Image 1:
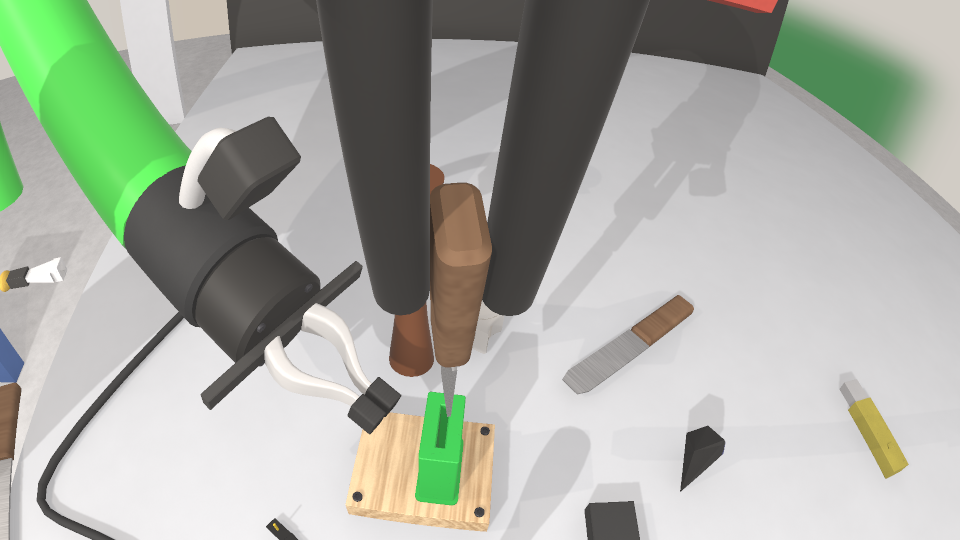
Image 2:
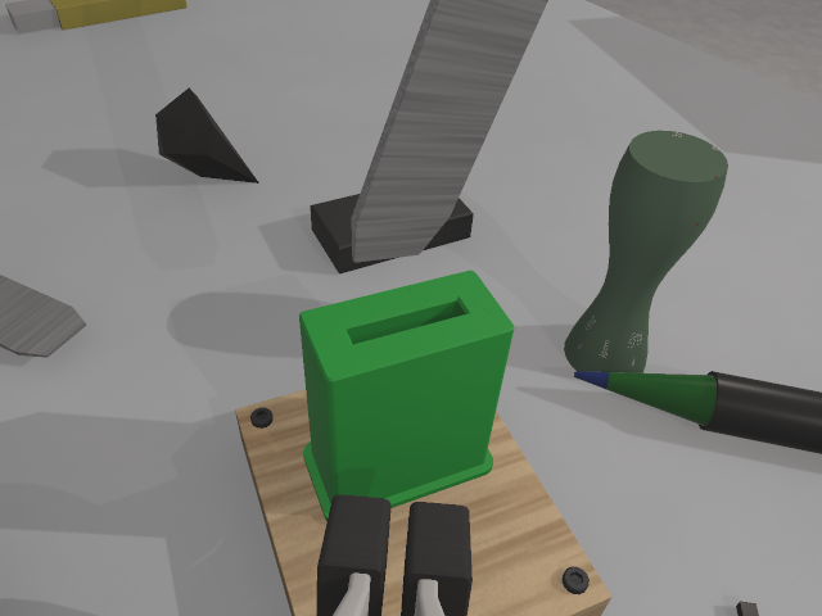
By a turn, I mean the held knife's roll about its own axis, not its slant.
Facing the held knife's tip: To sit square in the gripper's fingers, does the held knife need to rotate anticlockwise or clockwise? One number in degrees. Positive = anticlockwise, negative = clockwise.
7
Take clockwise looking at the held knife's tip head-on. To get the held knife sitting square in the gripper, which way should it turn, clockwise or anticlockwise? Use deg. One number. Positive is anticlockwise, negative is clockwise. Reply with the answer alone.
7
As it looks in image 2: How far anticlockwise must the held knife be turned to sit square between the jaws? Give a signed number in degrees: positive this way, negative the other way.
-7
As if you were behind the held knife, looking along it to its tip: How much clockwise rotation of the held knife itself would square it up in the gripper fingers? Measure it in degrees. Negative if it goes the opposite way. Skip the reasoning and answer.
7
